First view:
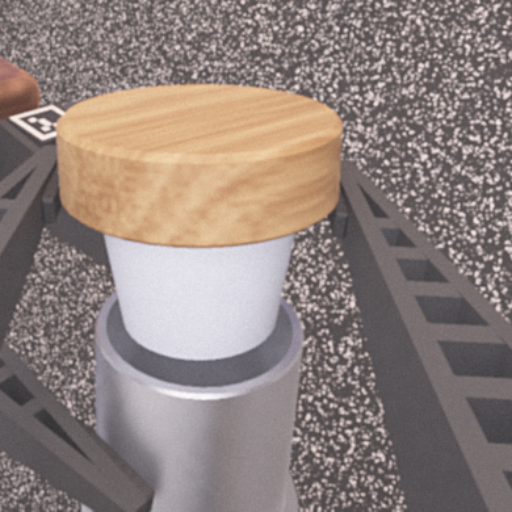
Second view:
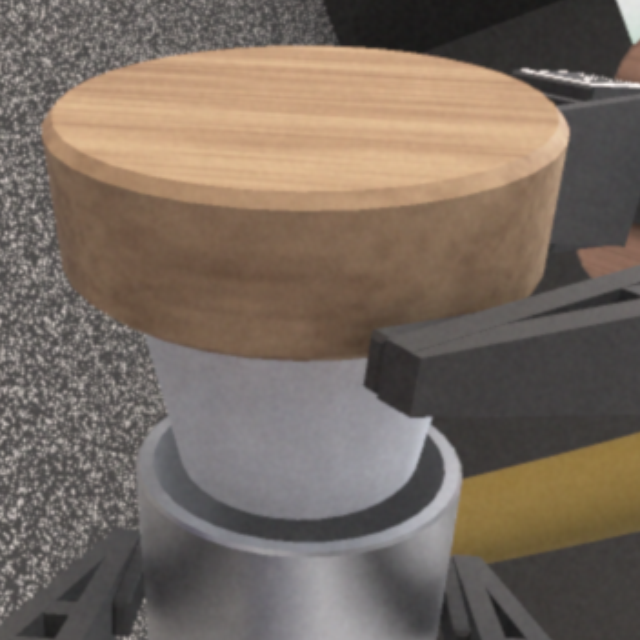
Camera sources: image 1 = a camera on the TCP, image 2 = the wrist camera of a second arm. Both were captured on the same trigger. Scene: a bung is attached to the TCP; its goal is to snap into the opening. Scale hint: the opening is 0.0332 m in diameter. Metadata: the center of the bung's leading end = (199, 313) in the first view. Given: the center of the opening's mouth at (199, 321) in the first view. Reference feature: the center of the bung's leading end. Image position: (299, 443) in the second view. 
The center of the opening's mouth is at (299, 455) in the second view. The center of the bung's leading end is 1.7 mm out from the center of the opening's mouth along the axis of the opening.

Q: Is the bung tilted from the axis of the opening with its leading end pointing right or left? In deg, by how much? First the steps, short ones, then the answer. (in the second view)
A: Leading end at (299, 443)
30 mm back along its center line: (302, 179)
If it were straight, that would be at (311, 172)
The difference has a component of 7.8 px left
At about 10.6 px/mm, that's 7.8 / 10.6 = 0.7 mm
Its tail end leans asin(0.7 / 30) = 1° that way, so its leading end points right
So: right, 1 degree
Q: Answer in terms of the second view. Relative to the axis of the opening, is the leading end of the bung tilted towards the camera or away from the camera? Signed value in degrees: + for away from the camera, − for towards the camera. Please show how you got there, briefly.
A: Leading end at (299, 443)
30 mm back along its center line: (302, 179)
If it were straight, that would be at (311, 172)
The difference has a component of 6.7 px towards the camera
At about 2.78 px/mm, that's 6.7 / 2.78 = 2.4 mm
Its tail end leans asin(2.4 / 30) = 5° that way, so its leading end points away from the camera
So: 5
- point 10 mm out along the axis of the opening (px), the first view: (202, 272)
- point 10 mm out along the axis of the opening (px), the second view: (302, 376)
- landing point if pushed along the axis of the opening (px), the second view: (298, 456)
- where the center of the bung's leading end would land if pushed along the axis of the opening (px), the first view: (199, 321)
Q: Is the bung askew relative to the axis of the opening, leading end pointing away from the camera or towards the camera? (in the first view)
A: towards
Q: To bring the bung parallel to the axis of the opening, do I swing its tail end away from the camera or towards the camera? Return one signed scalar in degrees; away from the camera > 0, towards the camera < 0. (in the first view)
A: -4
